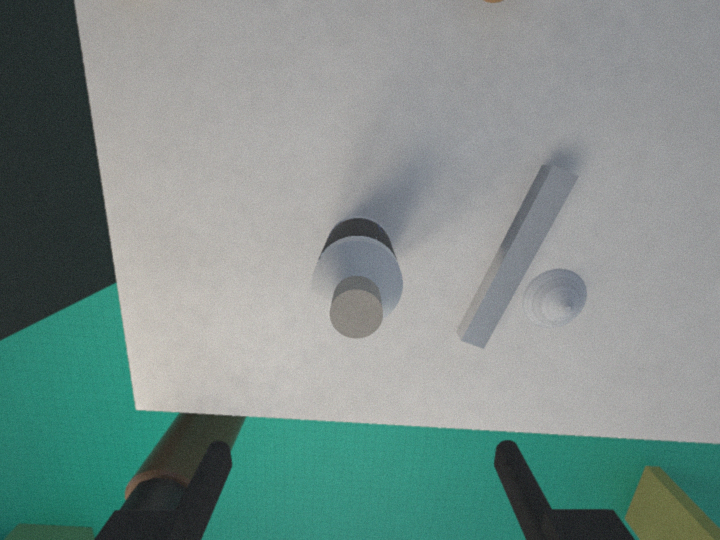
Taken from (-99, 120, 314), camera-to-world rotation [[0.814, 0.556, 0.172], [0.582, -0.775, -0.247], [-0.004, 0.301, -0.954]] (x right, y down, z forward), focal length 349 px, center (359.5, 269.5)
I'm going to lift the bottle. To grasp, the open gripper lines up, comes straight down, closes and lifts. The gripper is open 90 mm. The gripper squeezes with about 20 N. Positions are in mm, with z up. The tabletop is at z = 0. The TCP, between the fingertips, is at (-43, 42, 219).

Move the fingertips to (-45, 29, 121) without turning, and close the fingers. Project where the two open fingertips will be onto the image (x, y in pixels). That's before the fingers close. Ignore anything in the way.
(274, 338) and (419, 337)

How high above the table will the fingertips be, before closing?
121 mm

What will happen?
The fingers miss it, and close on air.

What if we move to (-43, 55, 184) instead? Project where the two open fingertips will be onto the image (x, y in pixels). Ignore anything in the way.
(275, 370) and (483, 369)

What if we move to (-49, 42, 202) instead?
(234, 411) and (466, 411)

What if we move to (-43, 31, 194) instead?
(239, 424) and (453, 423)

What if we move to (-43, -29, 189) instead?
(181, 499) and (369, 499)
